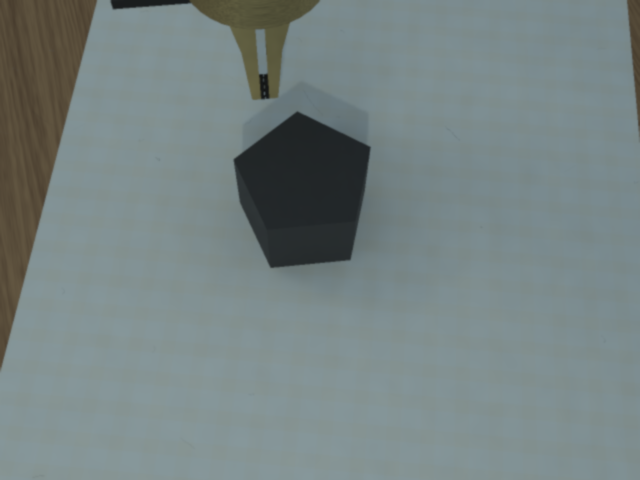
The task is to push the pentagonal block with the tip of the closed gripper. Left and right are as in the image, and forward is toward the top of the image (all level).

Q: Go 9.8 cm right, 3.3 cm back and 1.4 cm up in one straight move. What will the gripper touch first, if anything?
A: Nothing
